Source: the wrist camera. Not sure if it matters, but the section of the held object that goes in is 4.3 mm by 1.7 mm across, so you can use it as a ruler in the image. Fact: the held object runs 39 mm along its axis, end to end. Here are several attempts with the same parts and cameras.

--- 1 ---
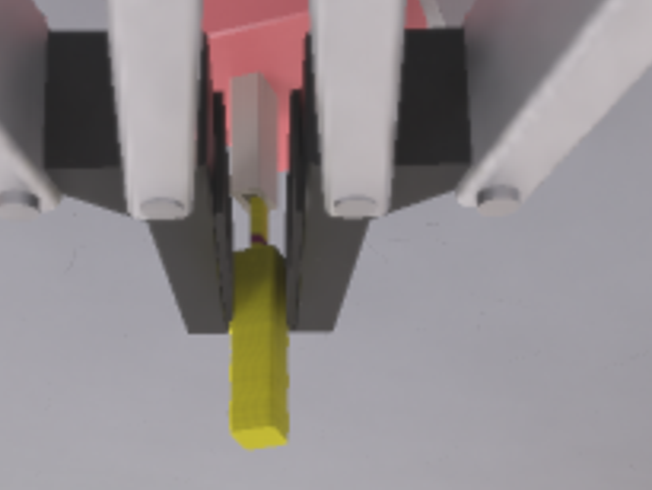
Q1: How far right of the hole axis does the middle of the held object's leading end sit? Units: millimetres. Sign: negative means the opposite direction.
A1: 1.0
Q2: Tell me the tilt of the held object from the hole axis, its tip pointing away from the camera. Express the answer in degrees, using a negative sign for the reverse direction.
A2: 7.8
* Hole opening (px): (253, 200)
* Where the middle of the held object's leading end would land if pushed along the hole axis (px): (260, 202)

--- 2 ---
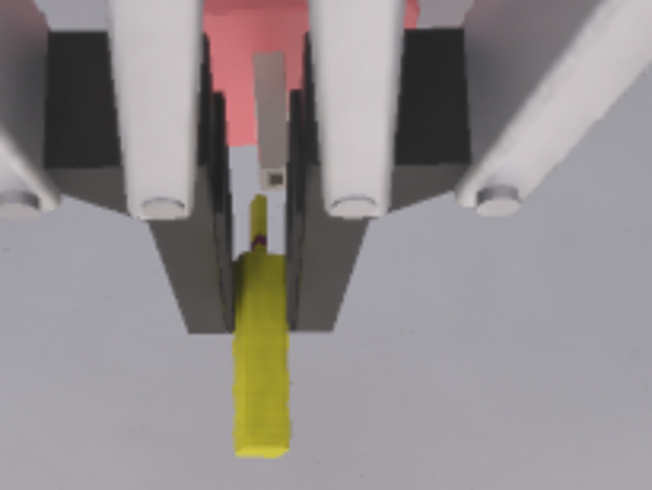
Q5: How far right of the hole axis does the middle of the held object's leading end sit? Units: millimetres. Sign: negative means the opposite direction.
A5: -3.0
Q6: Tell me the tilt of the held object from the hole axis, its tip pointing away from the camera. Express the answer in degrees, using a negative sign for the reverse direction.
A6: 0.1
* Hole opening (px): (276, 179)
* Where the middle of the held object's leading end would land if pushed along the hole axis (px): (256, 171)

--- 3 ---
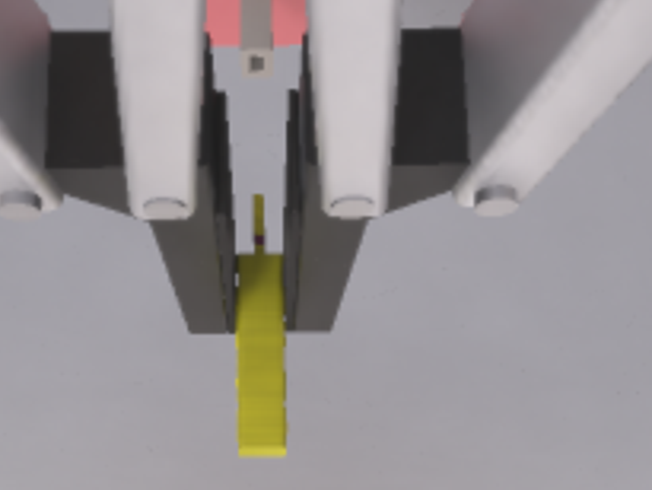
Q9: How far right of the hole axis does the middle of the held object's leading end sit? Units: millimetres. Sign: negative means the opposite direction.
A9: 0.0
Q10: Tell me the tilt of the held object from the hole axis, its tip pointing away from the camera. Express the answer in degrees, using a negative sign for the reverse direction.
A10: 0.0
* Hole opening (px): (256, 63)
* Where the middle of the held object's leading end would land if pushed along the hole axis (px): (256, 63)

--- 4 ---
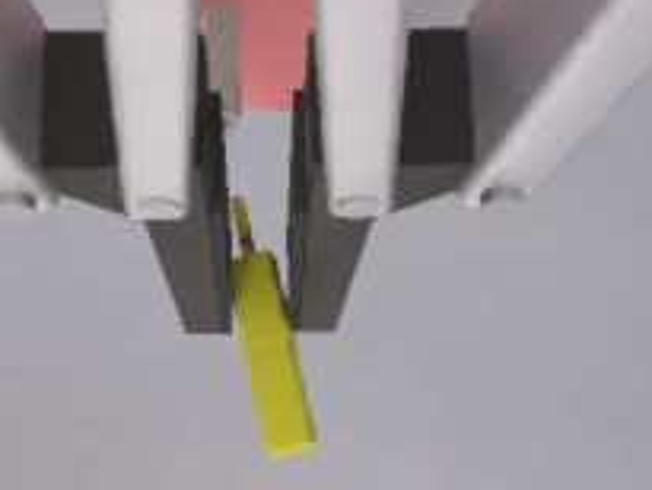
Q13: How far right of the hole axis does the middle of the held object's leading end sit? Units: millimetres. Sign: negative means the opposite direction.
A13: 2.5
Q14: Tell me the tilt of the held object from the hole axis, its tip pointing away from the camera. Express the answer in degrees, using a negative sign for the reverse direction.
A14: -2.4
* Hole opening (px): (220, 125)
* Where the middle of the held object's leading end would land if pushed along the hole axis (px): (236, 123)

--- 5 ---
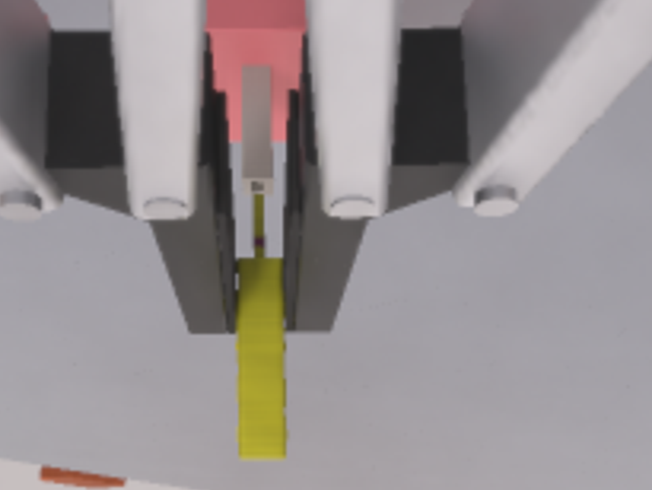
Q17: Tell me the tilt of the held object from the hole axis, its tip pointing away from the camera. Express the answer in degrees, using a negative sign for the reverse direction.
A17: -4.0
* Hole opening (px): (257, 187)
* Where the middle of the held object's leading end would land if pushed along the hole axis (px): (257, 146)

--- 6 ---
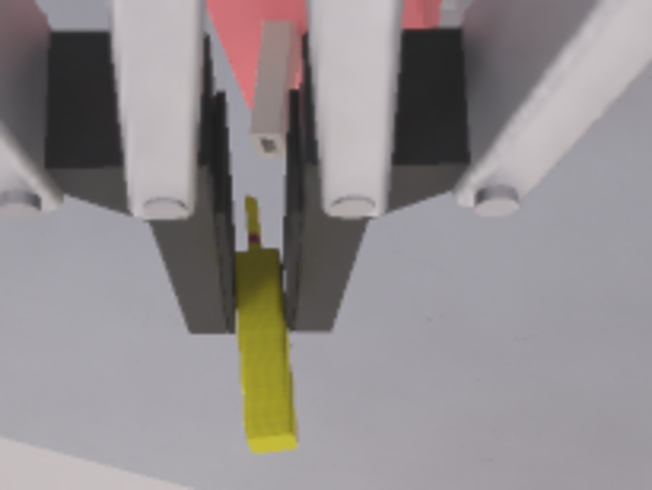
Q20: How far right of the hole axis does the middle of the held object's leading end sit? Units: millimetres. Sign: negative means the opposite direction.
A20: -1.6
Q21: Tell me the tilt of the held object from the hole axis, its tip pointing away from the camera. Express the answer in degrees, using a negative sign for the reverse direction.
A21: 7.9
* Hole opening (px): (269, 145)
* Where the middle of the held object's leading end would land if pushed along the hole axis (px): (260, 134)

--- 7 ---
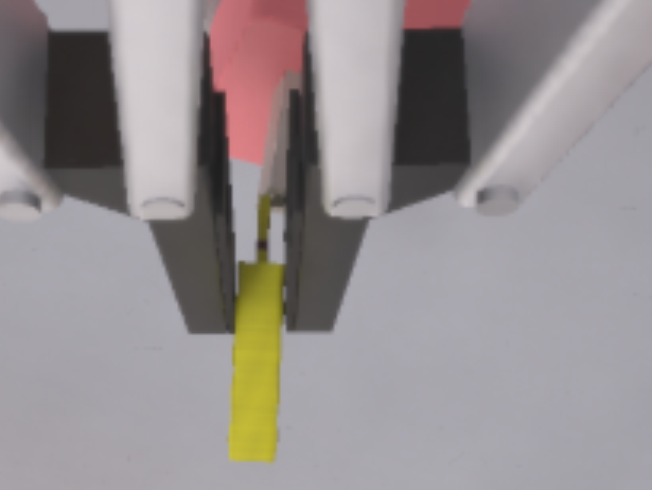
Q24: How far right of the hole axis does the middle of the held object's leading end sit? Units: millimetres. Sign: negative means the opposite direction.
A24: -2.0
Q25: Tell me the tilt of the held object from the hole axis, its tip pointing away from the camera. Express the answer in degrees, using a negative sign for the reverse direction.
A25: -17.1
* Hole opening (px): (278, 201)
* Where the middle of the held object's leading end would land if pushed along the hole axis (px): (265, 192)

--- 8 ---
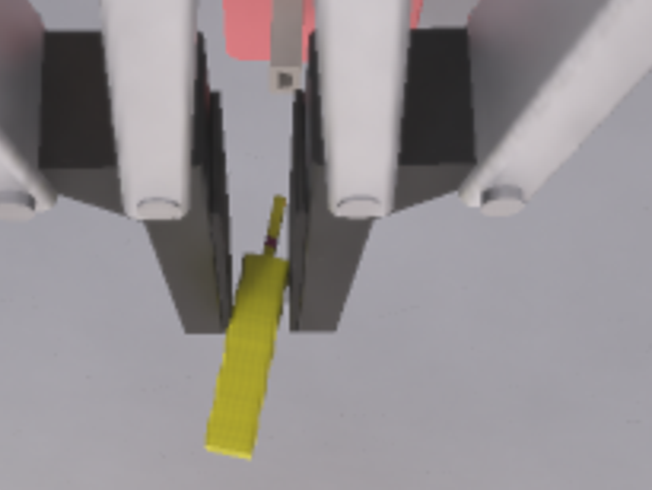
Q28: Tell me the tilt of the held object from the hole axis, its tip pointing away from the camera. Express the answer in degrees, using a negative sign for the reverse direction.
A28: -5.3
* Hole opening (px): (285, 80)
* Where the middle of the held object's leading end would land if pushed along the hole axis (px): (285, 68)
